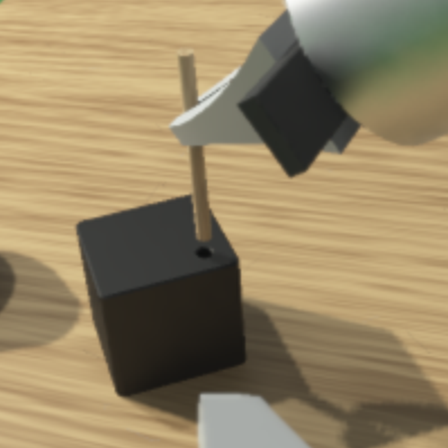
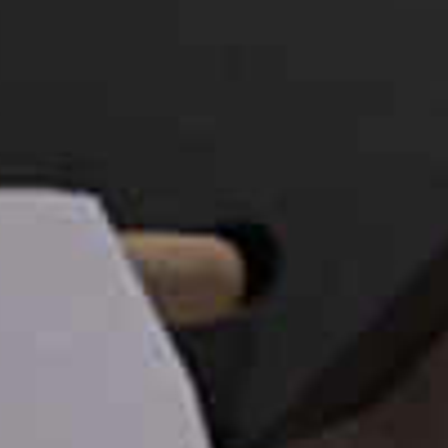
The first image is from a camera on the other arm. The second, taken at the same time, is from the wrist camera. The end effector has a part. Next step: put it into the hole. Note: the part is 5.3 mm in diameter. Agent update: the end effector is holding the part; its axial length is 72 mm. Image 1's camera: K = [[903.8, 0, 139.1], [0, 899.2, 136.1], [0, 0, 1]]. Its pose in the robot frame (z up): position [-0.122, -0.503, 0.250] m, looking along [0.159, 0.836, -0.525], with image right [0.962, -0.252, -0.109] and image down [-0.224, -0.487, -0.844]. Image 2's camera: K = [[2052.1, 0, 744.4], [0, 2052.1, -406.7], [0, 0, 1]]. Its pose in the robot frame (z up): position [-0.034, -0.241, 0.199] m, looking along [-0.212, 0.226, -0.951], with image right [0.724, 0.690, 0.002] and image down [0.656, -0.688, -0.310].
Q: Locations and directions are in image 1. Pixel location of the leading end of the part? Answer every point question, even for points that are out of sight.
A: (204, 236)

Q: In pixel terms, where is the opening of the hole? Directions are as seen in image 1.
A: (204, 252)

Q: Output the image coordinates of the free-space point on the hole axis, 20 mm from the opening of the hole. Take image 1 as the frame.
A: (200, 206)

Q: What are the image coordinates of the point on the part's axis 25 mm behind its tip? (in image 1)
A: (198, 177)

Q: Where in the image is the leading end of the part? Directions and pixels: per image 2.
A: (202, 279)

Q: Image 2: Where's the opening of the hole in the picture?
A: (235, 266)

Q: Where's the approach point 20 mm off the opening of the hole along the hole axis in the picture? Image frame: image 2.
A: (158, 267)

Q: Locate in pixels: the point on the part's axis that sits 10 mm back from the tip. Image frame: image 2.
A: (157, 280)

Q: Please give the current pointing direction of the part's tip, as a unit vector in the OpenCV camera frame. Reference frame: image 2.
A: [0.02, 0.31, 0.95]

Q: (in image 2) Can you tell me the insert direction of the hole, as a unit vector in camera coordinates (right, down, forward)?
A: [0.00, 0.31, 0.95]

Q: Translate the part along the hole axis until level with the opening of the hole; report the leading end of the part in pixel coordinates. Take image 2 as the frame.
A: (229, 278)

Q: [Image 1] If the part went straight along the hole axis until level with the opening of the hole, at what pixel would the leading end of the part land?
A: (206, 253)

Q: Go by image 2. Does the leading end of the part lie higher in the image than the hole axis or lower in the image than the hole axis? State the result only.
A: Lower

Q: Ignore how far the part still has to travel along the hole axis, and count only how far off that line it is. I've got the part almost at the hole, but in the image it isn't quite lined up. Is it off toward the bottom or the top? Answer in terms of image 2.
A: bottom

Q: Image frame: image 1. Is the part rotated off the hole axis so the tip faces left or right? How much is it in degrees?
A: Right, 1°
